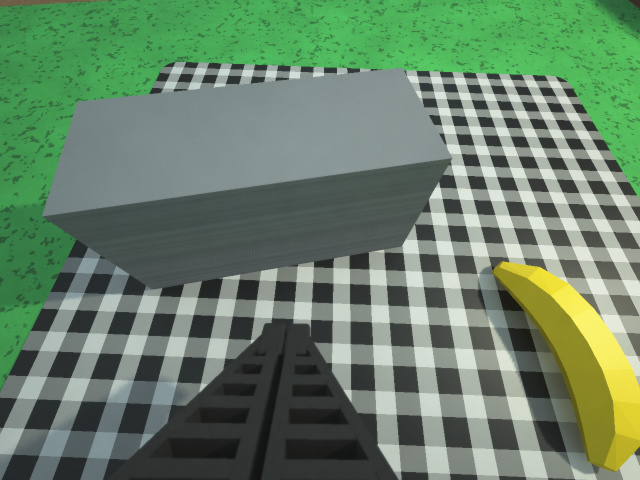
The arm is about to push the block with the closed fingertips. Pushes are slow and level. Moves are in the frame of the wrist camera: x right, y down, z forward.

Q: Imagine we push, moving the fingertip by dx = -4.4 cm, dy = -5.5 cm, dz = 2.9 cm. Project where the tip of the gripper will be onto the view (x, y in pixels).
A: (197, 196)

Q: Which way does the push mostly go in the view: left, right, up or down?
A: up

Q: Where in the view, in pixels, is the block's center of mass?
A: (268, 186)

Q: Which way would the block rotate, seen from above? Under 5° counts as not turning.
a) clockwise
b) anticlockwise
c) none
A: a
